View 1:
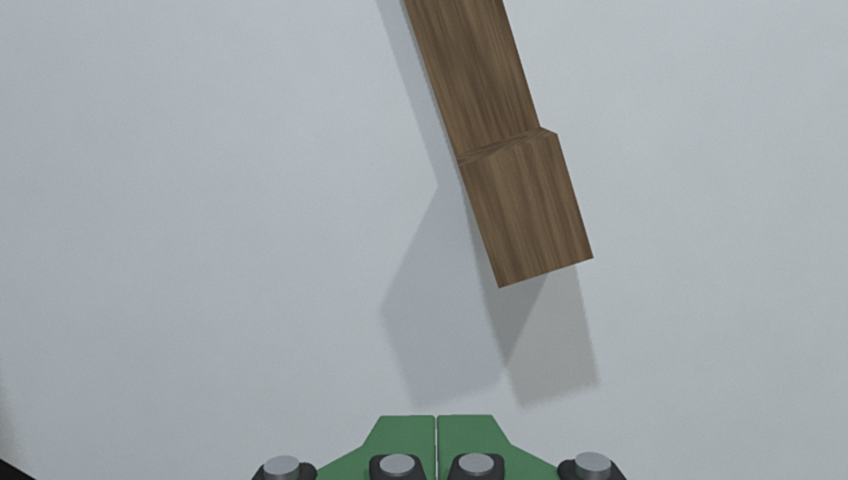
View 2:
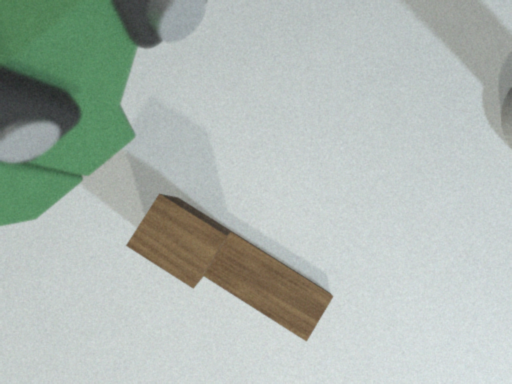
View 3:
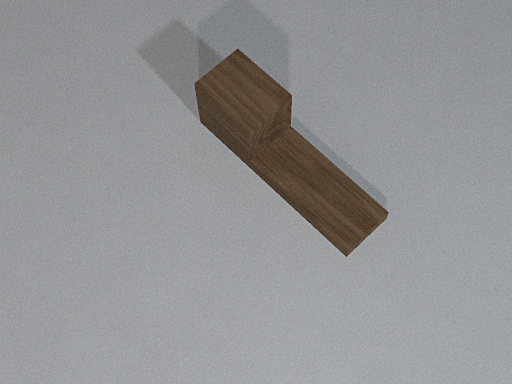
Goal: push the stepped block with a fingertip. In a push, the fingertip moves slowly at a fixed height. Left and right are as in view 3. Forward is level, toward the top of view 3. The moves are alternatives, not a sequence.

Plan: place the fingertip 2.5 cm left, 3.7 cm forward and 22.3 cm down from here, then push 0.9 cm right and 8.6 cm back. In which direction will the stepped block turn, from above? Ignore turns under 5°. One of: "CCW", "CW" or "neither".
CCW

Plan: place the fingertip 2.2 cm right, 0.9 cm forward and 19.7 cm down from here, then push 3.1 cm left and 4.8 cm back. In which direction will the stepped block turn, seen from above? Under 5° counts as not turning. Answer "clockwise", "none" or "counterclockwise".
clockwise

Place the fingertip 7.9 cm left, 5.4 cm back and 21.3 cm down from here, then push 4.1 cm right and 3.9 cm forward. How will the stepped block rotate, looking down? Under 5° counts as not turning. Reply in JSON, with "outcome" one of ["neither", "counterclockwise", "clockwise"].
{"outcome": "clockwise"}

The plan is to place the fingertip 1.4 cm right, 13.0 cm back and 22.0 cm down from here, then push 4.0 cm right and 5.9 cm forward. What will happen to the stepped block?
It slides, and turns counterclockwise by about 35° (seen from above).
